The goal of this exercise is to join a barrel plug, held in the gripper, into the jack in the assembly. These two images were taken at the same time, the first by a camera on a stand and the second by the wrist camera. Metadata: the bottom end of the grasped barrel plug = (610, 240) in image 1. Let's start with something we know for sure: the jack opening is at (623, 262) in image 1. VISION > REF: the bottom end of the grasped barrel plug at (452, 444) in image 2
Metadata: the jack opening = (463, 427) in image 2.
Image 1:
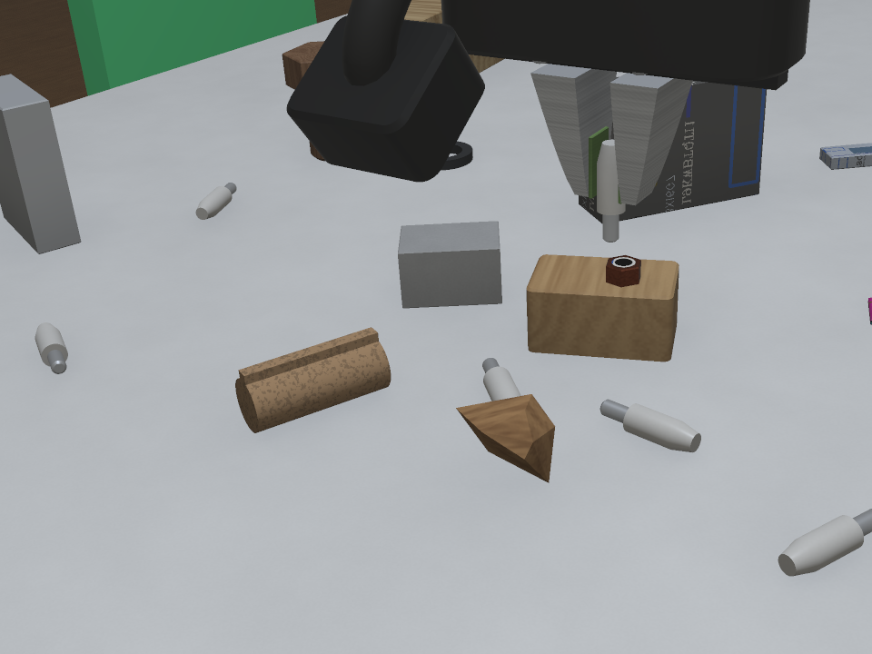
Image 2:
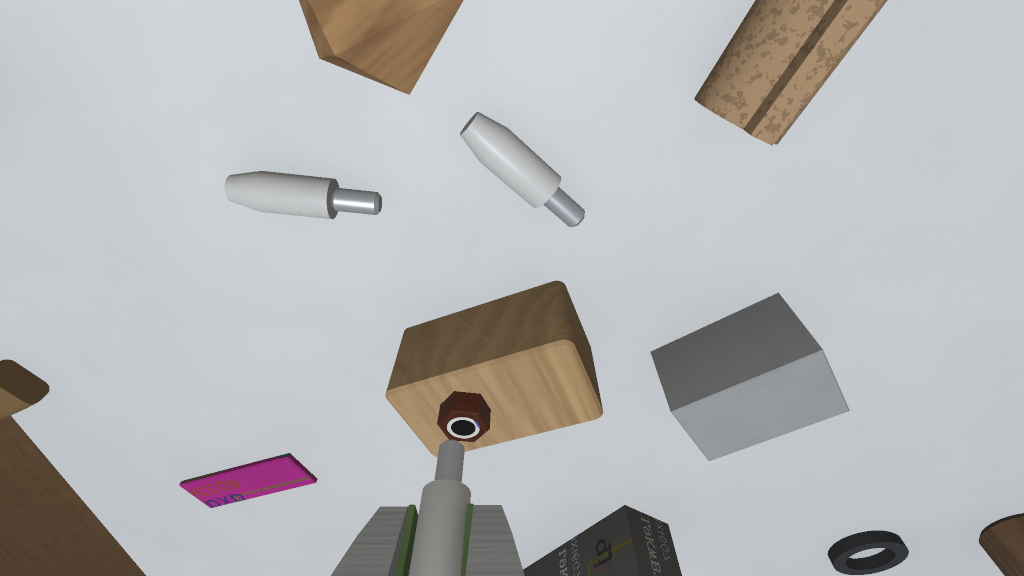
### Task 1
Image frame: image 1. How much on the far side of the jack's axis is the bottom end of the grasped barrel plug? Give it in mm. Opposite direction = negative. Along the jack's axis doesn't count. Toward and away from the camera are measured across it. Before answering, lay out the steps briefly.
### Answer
Image 1: tip at (610, 240), jack at (623, 262)
Image 2: tip at (452, 444), jack at (463, 427)
Let g be the gap along the axis, d the offset away from image 1's camera, and s the offset to the right in image 1
s ≈ -4.5 mm
In image 1 it looks 7.5 mm out along the axis: 0.9 g + 0.43 d = 7.5
In image 2 it looks -2.0 mm across the axis (right is positive): 0.59 d - 0.81 s = -2.0
Solving: g = 12.9 mm, d = -9.6 mm
=> -9.6
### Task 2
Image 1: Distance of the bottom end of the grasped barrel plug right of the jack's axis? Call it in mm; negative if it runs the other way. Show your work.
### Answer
Tip at (610, 240), jack at (623, 262)
Gap along the axis ≈ 12.8 mm
Pushed straight in, it lands at (610, 274)
Its miss has a component of 13.0 px left
Scale that way ≈ 2.9 px/mm
Offset = 13.0 / 2.9 = 4.5 mm
=> -4.5
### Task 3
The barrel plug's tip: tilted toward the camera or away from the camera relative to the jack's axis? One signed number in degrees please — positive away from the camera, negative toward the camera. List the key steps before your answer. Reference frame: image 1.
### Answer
If it were straight, the barrel plug would be seen about 66° from end-on
It's seen about 67° from end-on
Its back end leans 67 - 66 = 1° away from the camera, so its tip points toward the camera
=> -1
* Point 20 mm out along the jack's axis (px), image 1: (624, 209)
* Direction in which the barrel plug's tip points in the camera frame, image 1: [0.06, 0.89, 0.46]
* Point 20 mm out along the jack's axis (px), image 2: (455, 503)
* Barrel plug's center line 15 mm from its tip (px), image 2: (444, 512)
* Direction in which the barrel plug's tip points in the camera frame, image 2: [0.00, -0.59, 0.80]
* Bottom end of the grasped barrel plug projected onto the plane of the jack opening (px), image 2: (458, 399)
